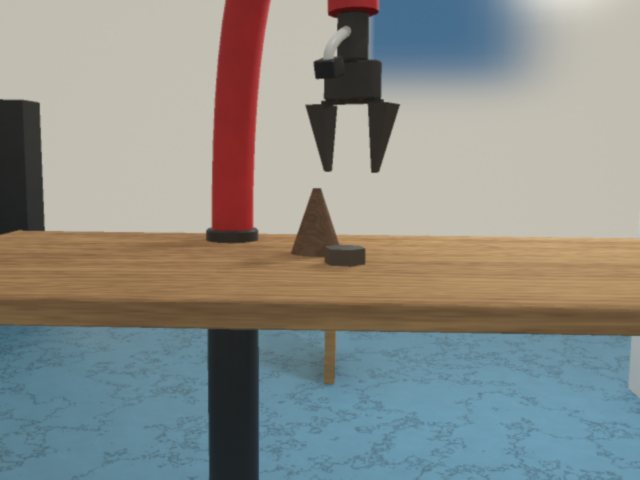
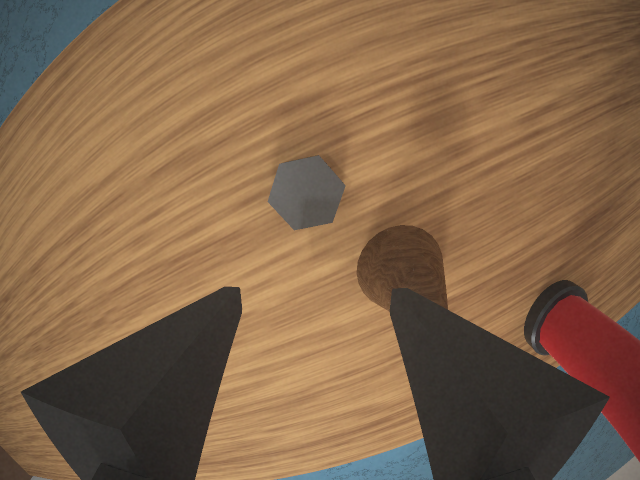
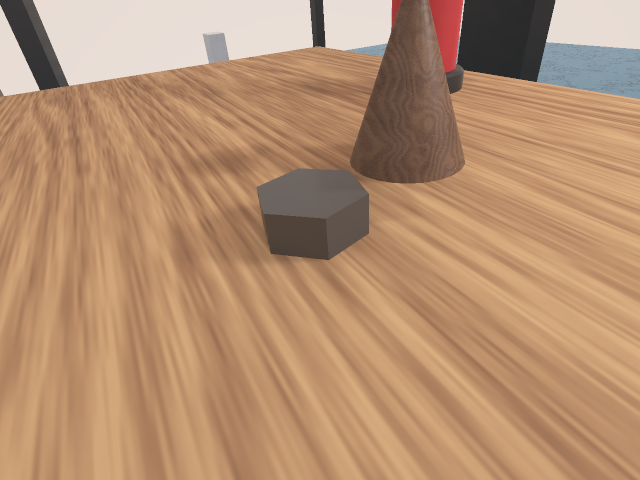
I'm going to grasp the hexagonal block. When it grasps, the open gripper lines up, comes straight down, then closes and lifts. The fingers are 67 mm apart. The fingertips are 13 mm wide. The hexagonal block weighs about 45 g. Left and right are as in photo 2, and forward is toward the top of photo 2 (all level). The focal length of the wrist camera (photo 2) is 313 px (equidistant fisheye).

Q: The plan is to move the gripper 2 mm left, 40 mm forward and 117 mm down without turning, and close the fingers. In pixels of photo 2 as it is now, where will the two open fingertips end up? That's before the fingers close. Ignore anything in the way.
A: [271, 181] and [358, 181]

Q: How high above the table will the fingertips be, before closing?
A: 8 mm

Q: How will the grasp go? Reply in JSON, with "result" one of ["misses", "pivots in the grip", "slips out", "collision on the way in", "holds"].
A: {"result": "holds"}
